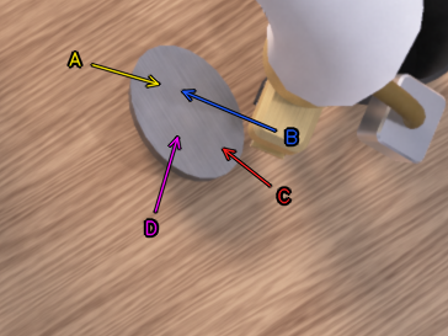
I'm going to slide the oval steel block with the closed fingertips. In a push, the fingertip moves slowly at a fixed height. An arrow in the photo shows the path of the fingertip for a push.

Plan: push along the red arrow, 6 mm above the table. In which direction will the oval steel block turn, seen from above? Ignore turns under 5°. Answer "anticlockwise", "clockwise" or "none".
none
